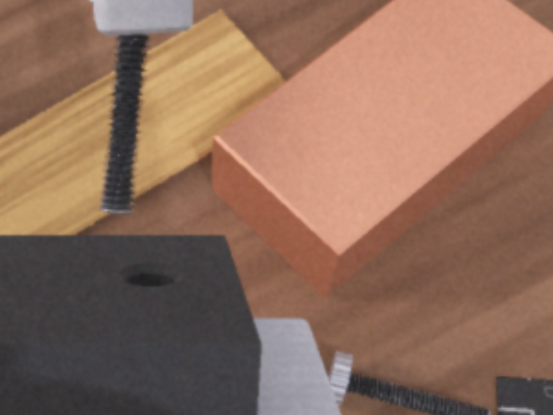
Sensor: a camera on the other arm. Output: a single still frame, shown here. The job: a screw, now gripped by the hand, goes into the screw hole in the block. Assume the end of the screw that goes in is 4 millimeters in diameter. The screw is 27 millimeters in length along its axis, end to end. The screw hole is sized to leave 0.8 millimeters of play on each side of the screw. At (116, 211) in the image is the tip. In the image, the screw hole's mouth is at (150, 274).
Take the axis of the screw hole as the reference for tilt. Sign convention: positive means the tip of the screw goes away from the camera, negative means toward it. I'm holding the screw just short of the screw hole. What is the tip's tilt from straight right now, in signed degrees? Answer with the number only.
-11

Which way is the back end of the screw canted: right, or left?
It's canted right.

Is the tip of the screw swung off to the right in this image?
No.

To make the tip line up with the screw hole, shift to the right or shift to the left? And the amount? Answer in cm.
right, 0.38 cm
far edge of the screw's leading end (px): (116, 209)
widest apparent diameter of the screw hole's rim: 49 px
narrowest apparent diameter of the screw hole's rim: 18 px
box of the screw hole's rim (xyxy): [125, 265, 174, 283]
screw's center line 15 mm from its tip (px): (129, 70)
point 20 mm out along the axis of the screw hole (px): (152, 95)
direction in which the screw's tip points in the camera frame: [-0.10, 0.98, 0.20]
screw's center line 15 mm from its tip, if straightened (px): (115, 70)
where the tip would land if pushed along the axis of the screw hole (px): (116, 276)
